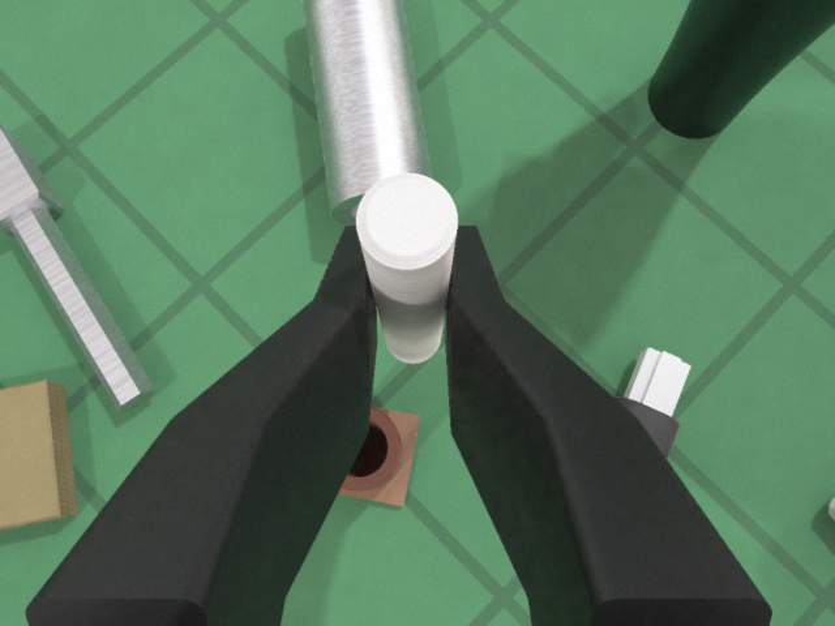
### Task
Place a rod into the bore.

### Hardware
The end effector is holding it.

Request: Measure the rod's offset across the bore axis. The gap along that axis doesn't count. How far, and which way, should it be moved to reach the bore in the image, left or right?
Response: 12.0 mm left
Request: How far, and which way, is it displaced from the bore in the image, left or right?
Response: 12.0 mm right
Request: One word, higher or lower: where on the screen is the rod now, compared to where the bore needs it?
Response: higher
